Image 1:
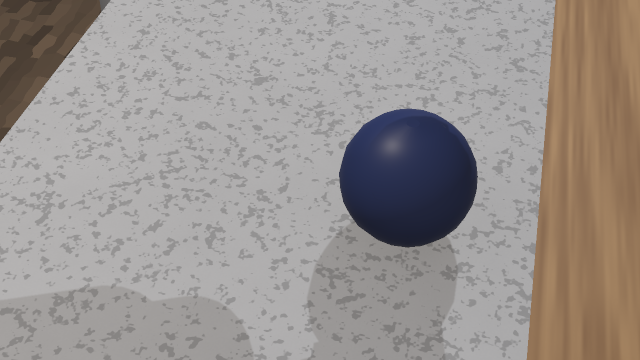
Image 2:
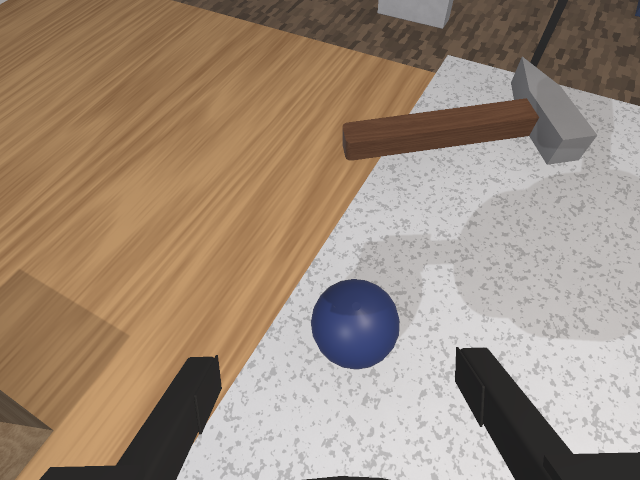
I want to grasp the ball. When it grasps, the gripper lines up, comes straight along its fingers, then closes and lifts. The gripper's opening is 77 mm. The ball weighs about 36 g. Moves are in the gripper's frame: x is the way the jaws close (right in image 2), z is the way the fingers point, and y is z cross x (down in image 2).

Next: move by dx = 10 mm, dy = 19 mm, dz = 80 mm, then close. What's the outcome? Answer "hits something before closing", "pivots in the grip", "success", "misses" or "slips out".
success

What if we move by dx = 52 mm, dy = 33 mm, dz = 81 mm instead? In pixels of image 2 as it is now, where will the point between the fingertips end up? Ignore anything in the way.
(430, 337)

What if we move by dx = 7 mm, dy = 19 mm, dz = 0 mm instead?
(359, 416)
